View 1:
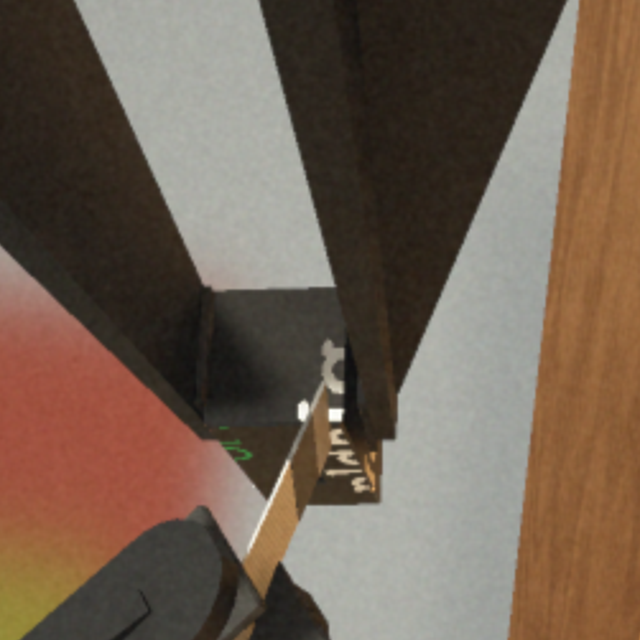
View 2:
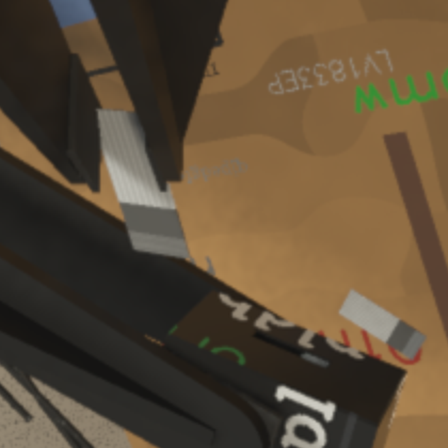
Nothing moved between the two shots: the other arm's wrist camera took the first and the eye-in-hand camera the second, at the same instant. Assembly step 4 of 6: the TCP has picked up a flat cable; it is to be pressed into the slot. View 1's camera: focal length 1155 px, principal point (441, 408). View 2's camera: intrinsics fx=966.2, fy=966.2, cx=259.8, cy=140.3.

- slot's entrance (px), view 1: (309, 469)
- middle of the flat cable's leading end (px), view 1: (326, 415)
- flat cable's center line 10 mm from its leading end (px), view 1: (293, 492)
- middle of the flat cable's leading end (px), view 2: (162, 253)
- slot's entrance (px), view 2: (290, 348)
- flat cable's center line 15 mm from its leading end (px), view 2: (139, 179)
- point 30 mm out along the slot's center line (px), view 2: (332, 177)
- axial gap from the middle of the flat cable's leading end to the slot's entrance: 2.6 mm
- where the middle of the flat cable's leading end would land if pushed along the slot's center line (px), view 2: (159, 266)
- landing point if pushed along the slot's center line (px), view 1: (327, 391)
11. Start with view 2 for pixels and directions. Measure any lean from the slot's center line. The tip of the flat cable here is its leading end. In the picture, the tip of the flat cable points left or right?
right
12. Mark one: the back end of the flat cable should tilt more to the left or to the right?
right
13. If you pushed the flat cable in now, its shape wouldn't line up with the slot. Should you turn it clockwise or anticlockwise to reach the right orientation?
Turn it anticlockwise.
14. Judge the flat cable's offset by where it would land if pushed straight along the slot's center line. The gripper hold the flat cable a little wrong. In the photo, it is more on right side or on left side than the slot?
Left side
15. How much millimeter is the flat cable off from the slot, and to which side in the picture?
23.4 mm to the left
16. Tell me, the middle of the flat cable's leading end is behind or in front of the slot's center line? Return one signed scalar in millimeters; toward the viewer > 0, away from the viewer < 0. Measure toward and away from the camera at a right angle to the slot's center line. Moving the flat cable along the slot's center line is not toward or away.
-15.7
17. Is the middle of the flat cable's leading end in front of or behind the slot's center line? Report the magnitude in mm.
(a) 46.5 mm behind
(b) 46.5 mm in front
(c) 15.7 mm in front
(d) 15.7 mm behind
d
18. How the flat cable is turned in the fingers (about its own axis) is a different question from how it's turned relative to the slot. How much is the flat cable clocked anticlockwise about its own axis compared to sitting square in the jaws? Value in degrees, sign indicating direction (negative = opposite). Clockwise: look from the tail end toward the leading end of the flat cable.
-29
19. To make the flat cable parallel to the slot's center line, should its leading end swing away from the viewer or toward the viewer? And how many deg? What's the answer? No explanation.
8° toward
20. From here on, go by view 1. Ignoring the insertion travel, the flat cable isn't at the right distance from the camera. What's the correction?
Move it farther from the camera.
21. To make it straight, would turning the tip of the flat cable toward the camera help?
Yes
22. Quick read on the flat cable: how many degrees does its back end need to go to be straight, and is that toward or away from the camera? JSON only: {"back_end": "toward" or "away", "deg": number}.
{"back_end": "away", "deg": 15}
